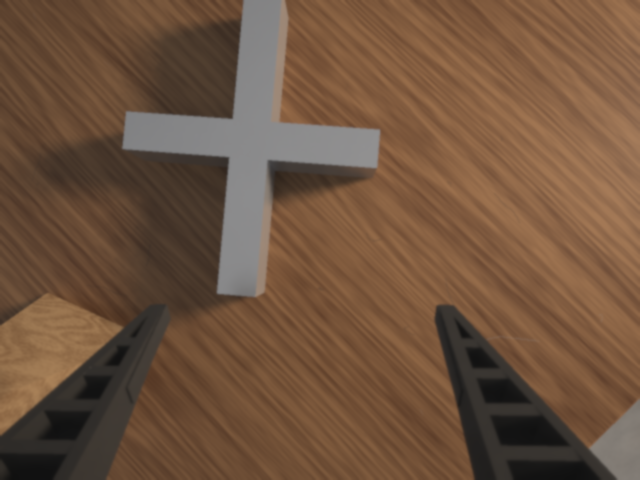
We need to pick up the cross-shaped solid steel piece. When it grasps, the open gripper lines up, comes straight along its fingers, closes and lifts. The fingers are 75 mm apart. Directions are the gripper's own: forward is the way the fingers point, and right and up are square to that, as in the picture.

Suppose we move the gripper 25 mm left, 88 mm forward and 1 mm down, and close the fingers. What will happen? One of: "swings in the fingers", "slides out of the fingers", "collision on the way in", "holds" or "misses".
holds

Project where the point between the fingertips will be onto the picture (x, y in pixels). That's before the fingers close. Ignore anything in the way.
(257, 180)
